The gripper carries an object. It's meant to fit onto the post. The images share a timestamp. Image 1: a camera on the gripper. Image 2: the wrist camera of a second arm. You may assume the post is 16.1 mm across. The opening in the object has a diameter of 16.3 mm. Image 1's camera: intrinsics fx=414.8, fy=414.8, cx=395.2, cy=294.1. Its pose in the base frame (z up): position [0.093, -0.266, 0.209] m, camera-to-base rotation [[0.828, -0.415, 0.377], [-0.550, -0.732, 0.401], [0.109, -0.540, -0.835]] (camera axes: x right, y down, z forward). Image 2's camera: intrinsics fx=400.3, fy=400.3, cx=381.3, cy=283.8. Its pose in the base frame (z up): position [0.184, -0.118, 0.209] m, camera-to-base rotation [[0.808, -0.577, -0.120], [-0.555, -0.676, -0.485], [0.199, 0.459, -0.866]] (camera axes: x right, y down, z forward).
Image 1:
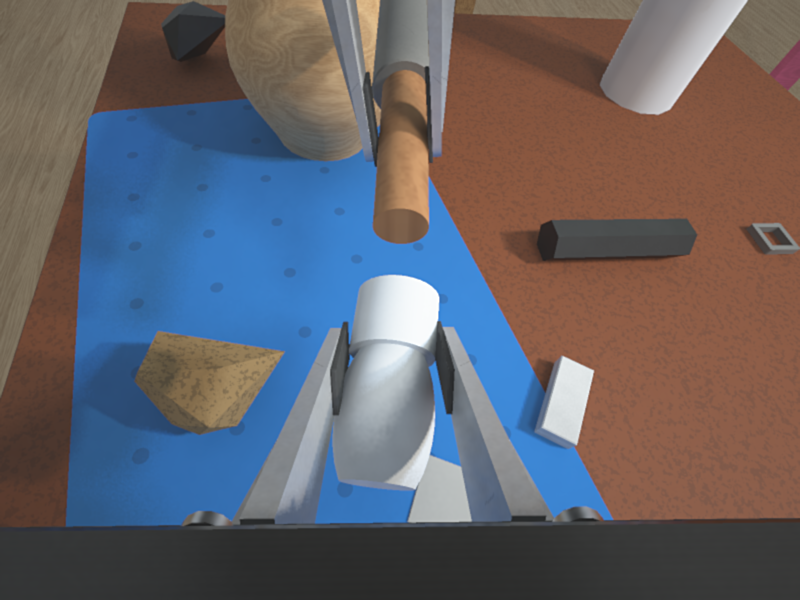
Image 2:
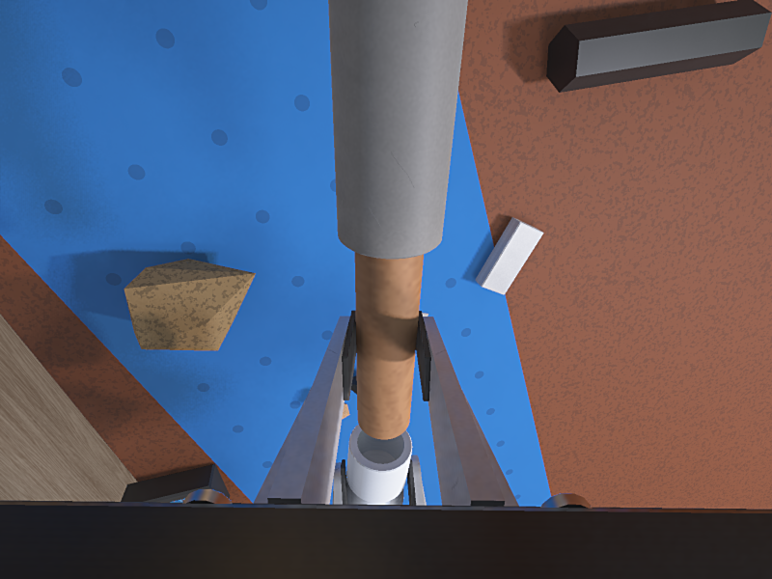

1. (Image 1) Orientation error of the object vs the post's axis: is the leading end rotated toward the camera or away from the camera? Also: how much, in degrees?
0 degrees

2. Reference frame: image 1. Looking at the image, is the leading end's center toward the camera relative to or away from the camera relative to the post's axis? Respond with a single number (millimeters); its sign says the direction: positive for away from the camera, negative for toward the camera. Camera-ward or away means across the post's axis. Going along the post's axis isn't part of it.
5

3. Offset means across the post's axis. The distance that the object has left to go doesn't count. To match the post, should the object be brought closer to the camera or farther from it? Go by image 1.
Closer

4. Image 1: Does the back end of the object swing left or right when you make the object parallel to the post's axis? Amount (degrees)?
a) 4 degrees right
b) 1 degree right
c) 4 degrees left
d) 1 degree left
a

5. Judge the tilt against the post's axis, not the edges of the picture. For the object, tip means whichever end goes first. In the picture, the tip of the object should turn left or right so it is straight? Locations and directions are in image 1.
left
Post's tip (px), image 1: [400, 227]
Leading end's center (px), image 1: [398, 296]
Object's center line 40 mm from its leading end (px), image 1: [380, 450]
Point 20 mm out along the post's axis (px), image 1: [398, 288]
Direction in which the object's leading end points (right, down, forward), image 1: [0.11, -0.87, 0.49]
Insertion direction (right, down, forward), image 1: [0.03, -0.87, 0.49]
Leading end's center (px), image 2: [380, 442]
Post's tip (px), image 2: [383, 417]
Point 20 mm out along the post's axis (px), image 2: [382, 457]
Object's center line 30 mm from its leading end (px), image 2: [373, 493]
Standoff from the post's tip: 19 mm
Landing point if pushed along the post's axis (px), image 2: [382, 403]
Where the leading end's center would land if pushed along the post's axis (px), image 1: [400, 238]

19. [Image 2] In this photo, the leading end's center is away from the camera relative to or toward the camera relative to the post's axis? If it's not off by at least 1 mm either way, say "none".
Away

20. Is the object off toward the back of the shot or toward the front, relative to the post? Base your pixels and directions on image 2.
Toward the back
